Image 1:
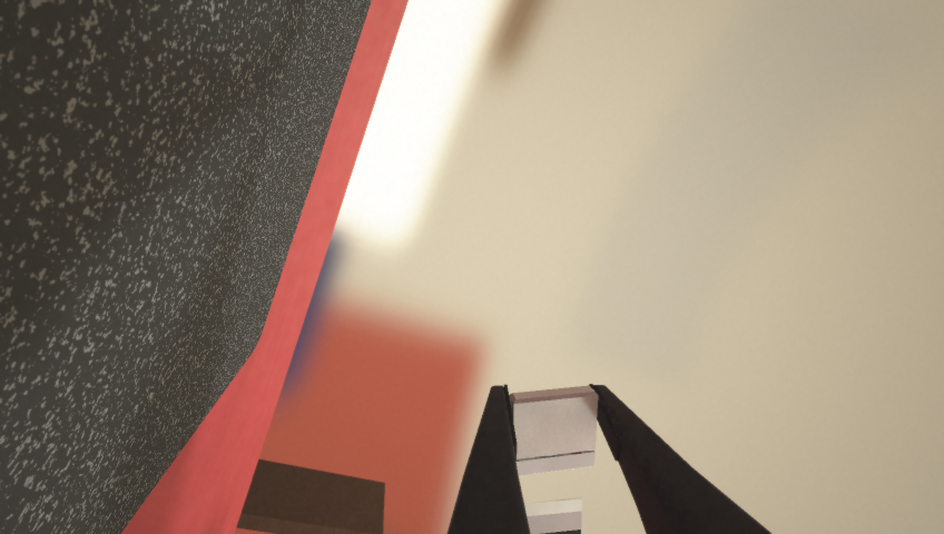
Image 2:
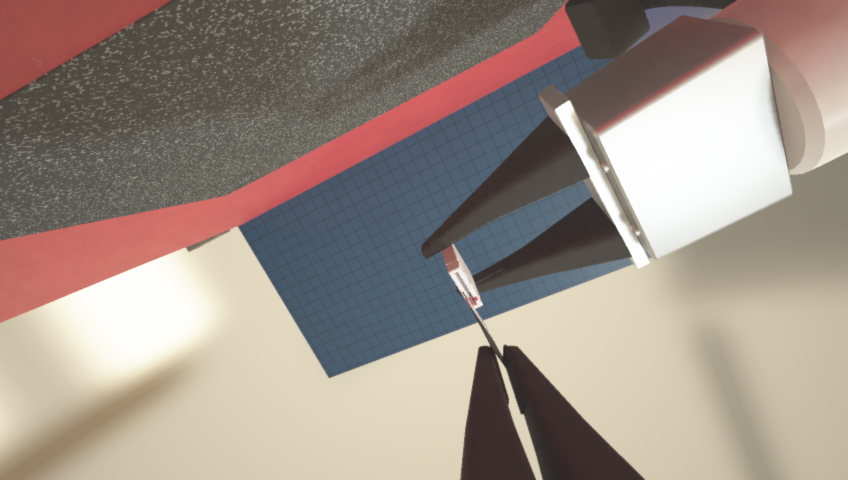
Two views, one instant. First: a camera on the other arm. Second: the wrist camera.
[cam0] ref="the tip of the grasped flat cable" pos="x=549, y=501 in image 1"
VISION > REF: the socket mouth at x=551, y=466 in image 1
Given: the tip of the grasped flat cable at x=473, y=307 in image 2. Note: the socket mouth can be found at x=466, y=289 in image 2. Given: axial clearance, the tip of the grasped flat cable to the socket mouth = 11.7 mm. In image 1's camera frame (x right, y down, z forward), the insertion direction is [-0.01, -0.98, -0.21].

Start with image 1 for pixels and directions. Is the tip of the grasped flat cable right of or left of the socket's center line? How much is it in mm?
0 mm
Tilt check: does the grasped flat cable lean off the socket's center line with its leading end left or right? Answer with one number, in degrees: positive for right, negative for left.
-1
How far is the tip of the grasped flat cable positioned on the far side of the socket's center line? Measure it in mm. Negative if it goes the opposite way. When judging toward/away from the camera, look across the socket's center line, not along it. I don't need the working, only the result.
0
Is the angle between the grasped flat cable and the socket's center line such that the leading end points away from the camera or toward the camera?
away
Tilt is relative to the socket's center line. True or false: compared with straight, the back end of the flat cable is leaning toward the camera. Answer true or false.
true
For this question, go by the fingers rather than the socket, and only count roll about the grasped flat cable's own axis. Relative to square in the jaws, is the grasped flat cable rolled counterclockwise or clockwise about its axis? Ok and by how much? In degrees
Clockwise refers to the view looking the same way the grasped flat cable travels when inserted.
counterclockwise, 30°
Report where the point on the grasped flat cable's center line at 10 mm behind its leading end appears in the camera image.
x=549, y=532
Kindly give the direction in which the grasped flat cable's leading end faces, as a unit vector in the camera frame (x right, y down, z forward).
[0.00, -0.99, -0.10]
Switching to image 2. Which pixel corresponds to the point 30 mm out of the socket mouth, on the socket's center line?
x=485, y=343
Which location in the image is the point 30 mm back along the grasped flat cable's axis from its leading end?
x=503, y=363
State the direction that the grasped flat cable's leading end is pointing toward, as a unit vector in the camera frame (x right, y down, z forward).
[-0.22, -0.45, 0.87]
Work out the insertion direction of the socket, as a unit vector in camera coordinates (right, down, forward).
[-0.14, -0.52, 0.84]
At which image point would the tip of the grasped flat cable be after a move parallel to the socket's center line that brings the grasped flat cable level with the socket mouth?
x=466, y=289
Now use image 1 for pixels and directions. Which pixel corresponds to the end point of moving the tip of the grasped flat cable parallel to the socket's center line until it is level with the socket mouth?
x=550, y=467
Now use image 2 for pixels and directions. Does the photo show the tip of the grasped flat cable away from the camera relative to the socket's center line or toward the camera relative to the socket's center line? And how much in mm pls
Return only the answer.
0 mm
